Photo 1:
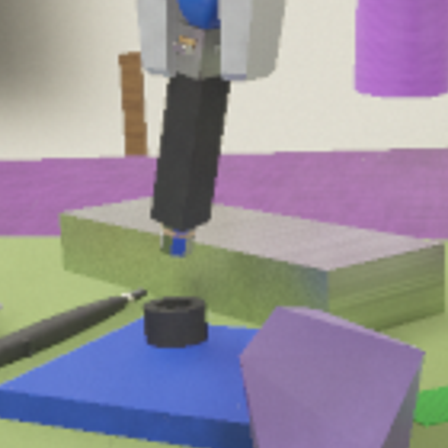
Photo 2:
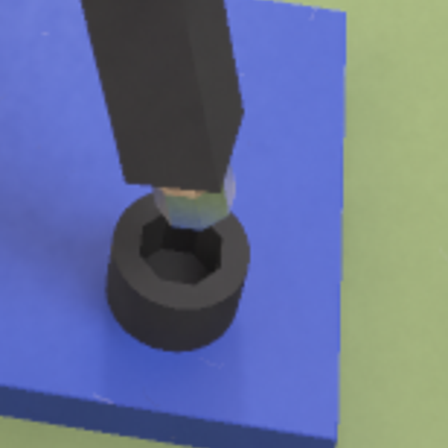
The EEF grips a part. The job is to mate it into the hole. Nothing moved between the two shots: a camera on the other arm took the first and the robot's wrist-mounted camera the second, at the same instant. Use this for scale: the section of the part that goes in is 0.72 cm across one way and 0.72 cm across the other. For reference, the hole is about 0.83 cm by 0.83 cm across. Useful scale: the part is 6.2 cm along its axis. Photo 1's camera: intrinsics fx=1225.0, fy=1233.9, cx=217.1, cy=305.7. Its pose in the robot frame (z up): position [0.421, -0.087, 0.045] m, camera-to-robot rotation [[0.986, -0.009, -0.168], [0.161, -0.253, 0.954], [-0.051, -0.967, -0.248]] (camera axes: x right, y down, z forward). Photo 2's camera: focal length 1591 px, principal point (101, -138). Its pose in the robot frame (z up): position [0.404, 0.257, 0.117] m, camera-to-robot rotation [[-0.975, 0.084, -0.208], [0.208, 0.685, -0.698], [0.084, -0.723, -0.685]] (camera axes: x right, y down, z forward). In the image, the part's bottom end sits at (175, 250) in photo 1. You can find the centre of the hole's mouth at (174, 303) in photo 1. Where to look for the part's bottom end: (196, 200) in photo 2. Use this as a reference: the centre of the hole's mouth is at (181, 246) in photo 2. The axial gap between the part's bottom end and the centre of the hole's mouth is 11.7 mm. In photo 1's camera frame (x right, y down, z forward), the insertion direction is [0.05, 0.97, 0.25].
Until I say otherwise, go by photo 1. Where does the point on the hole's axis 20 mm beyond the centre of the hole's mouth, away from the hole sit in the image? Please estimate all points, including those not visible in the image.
(169, 214)
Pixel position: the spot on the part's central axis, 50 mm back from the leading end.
(207, 27)
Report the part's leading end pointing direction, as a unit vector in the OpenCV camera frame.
[-0.14, 0.88, 0.45]
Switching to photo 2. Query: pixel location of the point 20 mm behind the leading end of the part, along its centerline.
(164, 46)
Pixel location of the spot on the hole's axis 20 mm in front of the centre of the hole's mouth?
(206, 126)
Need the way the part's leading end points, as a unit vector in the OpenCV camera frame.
[0.18, 0.80, 0.58]
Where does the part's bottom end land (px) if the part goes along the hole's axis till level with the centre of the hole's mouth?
(182, 268)
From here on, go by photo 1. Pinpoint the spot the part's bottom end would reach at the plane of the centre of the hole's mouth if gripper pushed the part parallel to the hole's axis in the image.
(178, 301)
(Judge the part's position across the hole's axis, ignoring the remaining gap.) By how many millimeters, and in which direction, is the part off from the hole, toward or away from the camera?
2 mm away from the camera
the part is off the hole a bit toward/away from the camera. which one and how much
away, 2 mm
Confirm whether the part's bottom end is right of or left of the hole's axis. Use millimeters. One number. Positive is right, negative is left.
1
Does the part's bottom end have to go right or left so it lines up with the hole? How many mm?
left, 1 mm
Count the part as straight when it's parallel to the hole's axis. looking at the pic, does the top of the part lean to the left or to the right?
right
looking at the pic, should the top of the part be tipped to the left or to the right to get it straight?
left
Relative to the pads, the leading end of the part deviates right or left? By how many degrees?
left, 10 degrees
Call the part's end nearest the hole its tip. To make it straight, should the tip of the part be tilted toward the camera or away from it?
The tip should be tilted 13° toward the camera.
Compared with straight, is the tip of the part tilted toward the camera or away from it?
The tip is tilted 13° away from the camera.
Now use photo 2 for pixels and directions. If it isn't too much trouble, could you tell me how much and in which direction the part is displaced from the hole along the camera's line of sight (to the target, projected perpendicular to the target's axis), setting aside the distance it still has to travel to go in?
2 mm toward the camera
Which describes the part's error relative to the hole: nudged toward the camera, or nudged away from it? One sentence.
It's nudged toward the camera.
